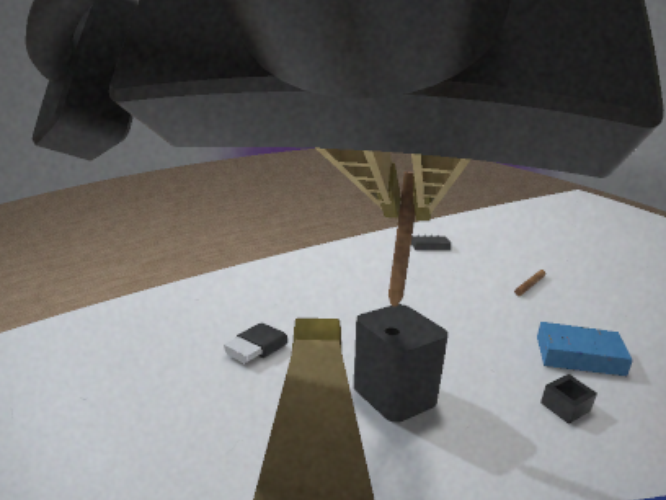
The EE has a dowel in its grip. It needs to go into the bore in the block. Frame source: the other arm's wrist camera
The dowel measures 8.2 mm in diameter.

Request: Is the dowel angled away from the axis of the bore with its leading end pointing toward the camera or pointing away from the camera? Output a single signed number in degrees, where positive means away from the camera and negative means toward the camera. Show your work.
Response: If it were straight, the dowel would be seen about 64° from end-on
It's seen about 71° from end-on
Its upper end leans 71 - 64 = 7° away from the camera, so its leading end points toward the camera
Answer: -7
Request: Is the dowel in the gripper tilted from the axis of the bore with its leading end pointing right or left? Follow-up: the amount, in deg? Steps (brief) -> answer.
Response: Leading end at [394, 305]
50 mm back along its center line: [407, 211]
If it were straight, that would be at [400, 213]
The difference has a component of 6.5 px right
At about 2.01 px/mm, that's 6.5 / 2.01 = 3.2 mm
Its upper end leans asin(3.2 / 50) = 4° that way, so its leading end points left
Answer: Left, 4°
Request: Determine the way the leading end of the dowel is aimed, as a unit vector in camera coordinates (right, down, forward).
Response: [-0.09, 0.93, 0.36]
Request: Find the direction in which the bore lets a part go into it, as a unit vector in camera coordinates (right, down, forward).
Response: [0.00, 0.88, 0.47]
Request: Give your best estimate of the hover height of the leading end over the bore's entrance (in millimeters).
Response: 16.0 mm
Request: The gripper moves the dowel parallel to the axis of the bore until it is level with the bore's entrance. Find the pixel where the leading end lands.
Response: [392, 331]
